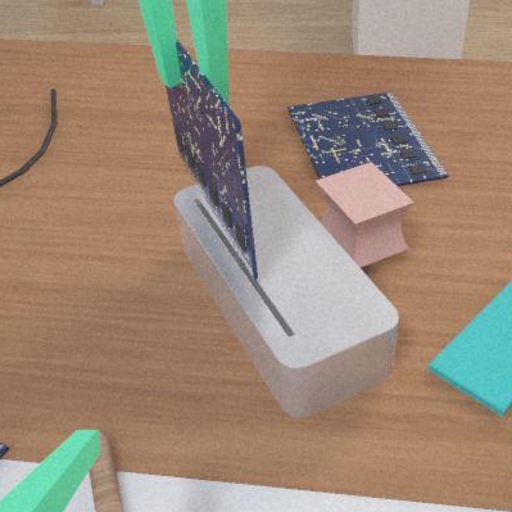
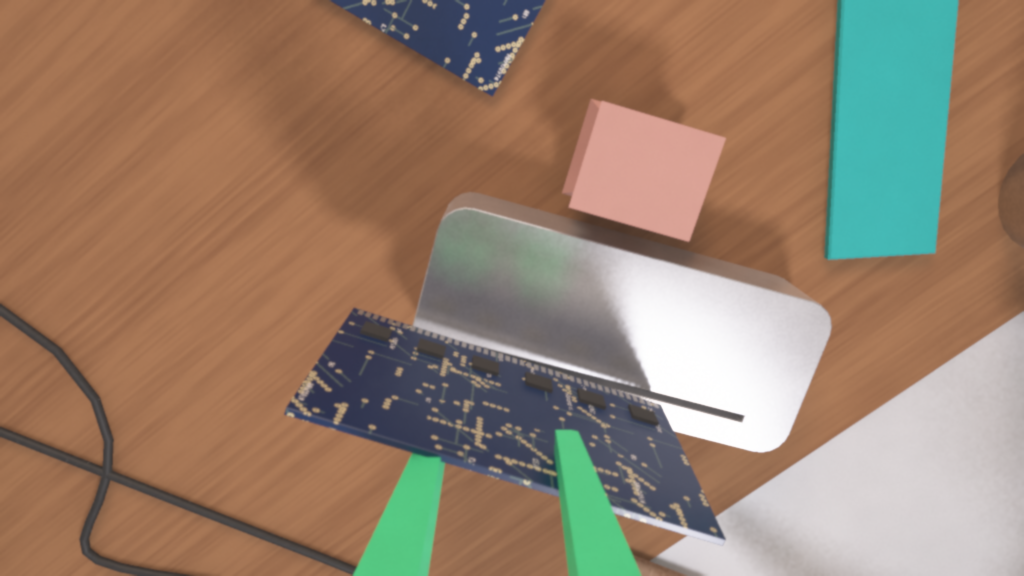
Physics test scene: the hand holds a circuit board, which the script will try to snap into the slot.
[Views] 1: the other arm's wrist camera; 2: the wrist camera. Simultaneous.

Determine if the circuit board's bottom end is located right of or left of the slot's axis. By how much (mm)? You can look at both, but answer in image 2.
22.1 mm left
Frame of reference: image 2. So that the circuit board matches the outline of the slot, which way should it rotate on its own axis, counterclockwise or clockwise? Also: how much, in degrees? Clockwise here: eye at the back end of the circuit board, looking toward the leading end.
3° counterclockwise
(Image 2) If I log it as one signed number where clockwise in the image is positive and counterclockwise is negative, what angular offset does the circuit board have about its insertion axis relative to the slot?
3°
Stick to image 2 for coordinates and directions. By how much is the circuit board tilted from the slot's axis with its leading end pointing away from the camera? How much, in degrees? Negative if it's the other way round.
0
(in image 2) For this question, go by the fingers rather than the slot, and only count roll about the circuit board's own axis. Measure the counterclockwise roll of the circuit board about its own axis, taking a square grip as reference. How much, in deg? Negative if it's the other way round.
-18
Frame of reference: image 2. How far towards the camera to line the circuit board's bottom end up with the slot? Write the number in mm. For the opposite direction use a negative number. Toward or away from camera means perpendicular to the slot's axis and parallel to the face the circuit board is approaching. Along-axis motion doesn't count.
-12.1
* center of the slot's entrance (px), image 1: [238, 259]
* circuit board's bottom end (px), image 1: [214, 211]
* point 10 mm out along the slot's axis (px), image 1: [235, 239]
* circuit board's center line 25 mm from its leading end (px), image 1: [206, 157]
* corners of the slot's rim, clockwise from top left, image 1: [194, 200], [199, 199], [292, 331], [286, 333]
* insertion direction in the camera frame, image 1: [0.01, 0.69, 0.72]
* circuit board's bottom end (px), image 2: [509, 359]
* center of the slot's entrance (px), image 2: [595, 380]
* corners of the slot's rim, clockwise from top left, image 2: [449, 338], [740, 414], [737, 421], [447, 346]
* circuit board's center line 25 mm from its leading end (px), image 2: [510, 397]
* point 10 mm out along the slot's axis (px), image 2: [600, 395]
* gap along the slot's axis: 4.9 mm
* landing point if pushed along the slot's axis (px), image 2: [509, 352]
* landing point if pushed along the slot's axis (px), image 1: [216, 221]
